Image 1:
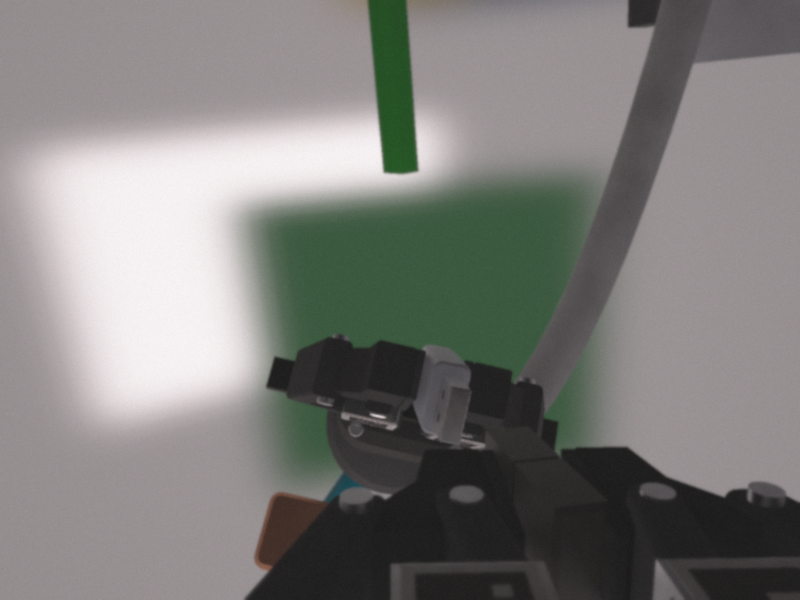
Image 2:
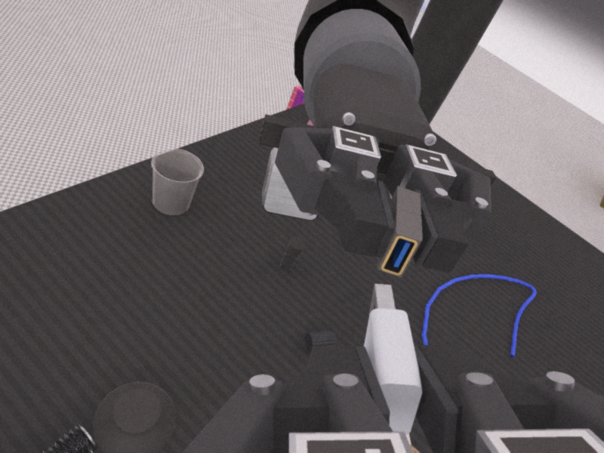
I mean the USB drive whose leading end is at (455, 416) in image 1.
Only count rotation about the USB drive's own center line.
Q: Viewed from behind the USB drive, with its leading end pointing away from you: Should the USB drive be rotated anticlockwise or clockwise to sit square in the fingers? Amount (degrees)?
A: anticlockwise, 2.0 degrees
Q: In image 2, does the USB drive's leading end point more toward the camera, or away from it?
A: away
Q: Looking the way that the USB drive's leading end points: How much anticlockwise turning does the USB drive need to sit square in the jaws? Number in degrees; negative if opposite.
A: 2.0
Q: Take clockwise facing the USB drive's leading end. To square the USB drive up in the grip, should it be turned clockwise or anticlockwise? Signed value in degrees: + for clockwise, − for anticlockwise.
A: 2.0
